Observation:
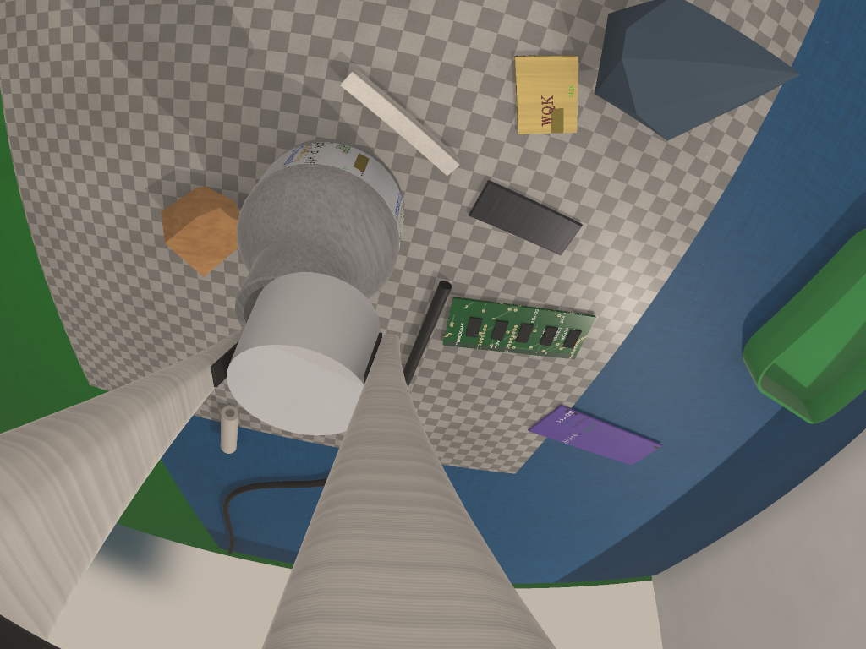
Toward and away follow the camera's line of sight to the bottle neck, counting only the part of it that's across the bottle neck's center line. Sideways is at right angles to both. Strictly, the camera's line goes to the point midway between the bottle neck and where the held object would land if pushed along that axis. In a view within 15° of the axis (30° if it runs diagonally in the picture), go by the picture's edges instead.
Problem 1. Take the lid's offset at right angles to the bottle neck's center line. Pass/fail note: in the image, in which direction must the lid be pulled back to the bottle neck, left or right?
Left
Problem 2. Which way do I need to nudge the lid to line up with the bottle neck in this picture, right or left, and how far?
Left, 9.6 mm
